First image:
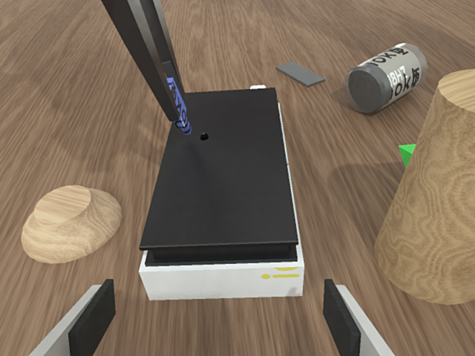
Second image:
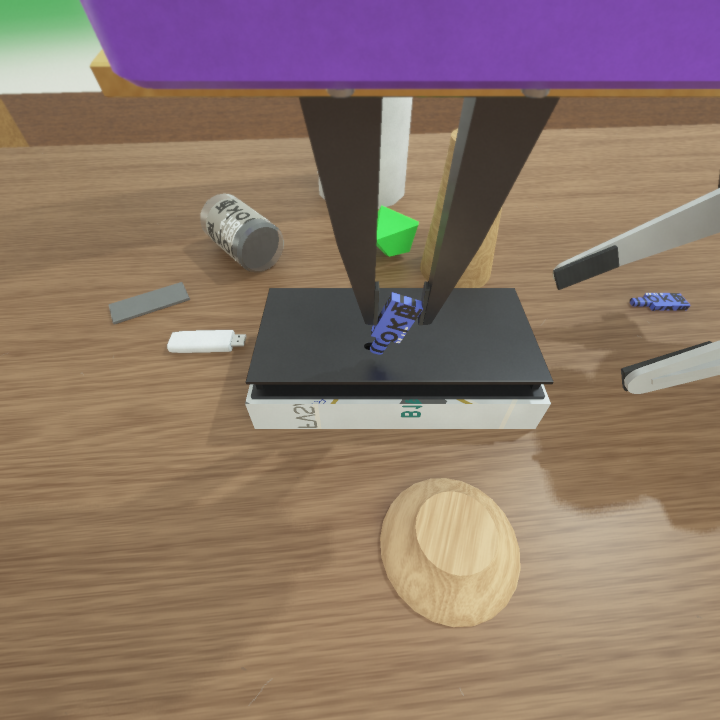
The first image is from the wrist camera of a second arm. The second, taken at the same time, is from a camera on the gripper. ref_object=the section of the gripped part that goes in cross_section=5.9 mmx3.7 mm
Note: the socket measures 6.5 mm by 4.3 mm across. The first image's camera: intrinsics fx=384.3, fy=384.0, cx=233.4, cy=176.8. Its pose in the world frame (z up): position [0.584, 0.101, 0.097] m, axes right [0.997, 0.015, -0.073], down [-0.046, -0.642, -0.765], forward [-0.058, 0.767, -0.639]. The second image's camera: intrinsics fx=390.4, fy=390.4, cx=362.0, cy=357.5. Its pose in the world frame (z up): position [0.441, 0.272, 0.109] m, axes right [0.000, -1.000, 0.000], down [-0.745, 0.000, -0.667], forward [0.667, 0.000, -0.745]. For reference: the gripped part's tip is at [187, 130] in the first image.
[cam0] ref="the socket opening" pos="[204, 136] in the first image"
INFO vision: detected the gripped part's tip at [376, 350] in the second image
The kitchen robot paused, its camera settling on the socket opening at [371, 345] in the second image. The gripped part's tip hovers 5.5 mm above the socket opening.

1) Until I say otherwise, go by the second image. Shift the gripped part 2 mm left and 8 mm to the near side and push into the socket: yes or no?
No. That move goes the wrong way. Tilt the gripped part's top 19° left and 6° to the far side, pivoting on its bottom. Twist it 3° counterclockwise, as seen from its top. Shift the gripped part 2 mm left and 8 mm to the far side. Then guide it straight in.
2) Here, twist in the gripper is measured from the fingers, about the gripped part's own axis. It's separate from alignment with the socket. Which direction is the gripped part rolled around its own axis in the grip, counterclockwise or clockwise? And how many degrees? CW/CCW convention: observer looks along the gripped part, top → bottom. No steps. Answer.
Clockwise, 4°
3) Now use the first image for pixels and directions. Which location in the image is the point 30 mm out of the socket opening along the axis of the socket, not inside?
[196, 83]
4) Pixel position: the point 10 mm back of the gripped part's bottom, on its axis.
[181, 118]
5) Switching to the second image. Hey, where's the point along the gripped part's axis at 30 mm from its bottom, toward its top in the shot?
[406, 302]
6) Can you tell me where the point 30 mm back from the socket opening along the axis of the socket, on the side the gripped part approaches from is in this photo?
[372, 291]
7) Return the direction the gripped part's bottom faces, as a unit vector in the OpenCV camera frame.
[-0.32, 0.54, 0.78]
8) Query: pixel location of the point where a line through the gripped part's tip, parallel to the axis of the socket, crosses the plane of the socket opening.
[376, 359]
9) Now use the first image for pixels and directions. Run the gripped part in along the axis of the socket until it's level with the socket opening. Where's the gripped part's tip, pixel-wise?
[189, 139]
